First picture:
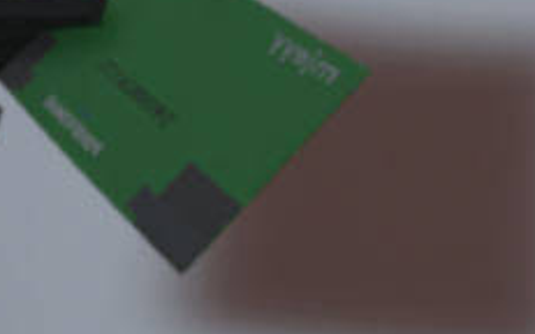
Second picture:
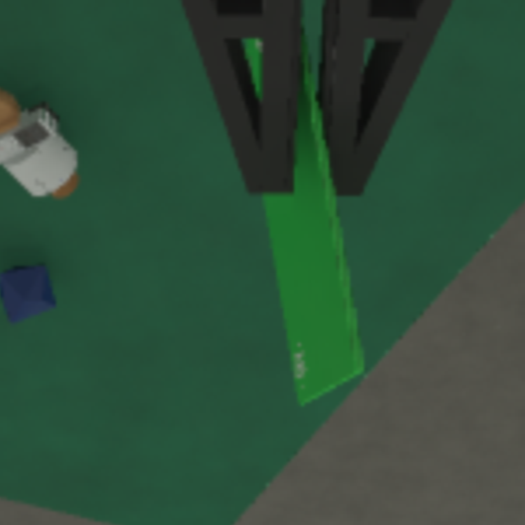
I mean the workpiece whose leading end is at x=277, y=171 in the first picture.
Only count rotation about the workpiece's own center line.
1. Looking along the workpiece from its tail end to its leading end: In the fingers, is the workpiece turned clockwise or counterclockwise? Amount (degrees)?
Counterclockwise, 9.5°
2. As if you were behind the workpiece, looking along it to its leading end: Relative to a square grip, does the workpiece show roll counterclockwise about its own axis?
Yes
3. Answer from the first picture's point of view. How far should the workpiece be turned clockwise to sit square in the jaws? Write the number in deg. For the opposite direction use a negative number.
-9.5
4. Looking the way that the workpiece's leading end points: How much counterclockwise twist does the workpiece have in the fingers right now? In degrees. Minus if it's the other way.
9.5
